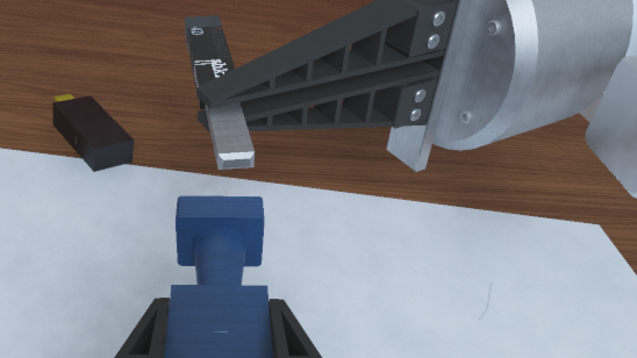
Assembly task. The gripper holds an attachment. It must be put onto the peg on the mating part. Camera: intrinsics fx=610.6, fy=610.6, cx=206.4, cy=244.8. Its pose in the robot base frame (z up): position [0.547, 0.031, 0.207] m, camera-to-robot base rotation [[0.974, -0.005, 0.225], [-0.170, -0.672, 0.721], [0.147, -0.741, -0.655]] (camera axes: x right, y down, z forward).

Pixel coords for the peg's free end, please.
(236, 163)

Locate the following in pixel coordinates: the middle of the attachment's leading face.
(219, 220)

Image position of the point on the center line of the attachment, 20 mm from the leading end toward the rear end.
(219, 276)

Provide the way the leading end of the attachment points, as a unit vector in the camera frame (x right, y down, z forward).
[0.02, -0.67, 0.75]

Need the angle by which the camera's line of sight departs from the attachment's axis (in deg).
39

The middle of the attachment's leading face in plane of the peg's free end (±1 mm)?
no

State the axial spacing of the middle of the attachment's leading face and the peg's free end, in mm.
29.2

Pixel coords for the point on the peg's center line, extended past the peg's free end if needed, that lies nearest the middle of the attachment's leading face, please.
(253, 226)

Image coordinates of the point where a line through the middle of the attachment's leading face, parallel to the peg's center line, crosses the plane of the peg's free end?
(207, 156)

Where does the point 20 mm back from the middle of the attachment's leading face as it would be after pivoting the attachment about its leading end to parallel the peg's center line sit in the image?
(230, 275)

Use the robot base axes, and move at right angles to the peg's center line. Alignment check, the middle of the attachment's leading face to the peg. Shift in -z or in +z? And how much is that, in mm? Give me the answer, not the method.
1.6 mm -z

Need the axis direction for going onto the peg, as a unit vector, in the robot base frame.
[0.07, 1.00, -0.02]

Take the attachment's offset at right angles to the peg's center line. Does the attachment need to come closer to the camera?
No.

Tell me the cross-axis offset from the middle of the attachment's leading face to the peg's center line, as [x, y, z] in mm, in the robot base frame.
[9.0, -0.6, -1.6]

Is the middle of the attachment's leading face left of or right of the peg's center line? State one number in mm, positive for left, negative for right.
7.9

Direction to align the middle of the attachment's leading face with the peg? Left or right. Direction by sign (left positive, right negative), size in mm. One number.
-7.9
